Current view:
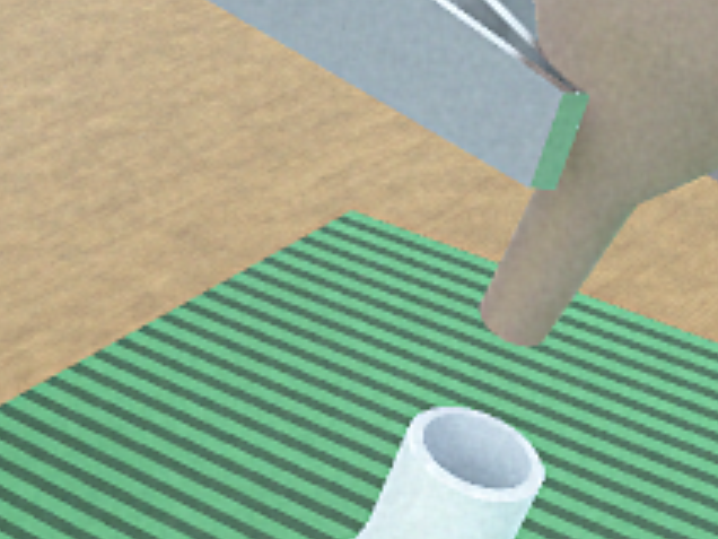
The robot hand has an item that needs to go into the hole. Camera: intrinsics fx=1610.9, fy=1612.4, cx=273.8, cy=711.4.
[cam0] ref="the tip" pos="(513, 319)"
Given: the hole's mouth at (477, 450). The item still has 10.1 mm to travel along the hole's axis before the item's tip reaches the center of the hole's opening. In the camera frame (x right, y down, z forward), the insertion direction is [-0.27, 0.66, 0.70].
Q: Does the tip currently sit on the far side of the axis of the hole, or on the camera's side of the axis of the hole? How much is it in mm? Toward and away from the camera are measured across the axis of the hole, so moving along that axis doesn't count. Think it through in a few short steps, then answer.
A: Tip at (513, 319), hole at (477, 450)
Gap along the axis ≈ 10.1 mm
Pushed straight in, it lands at (484, 385)
Its miss has a component of 62.7 px away from the camera
Scale that way ≈ 4.39 px/mm
Offset = 62.7 / 4.39 = 14.3 mm
Answer: 14.3 mm to the far side

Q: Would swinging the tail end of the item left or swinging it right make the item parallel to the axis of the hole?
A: left

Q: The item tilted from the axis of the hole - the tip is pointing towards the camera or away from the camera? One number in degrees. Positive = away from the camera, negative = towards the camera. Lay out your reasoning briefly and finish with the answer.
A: Tip at (513, 319)
30 mm back along its center line: (630, 116)
If it were straight, that would be at (614, 94)
The difference has a component of 11.4 px towards the camera
At about 3.61 px/mm, that's 11.4 / 3.61 = 3.2 mm
Its tail end leans asin(3.2 / 30) = 6° that way, so its tip points away from the camera
Answer: 6
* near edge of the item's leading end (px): (503, 340)
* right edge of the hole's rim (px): (529, 474)
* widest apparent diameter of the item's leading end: 74 px
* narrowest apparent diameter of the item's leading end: 44 px
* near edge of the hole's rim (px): (463, 481)
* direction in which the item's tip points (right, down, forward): [-0.31, 0.55, 0.77]
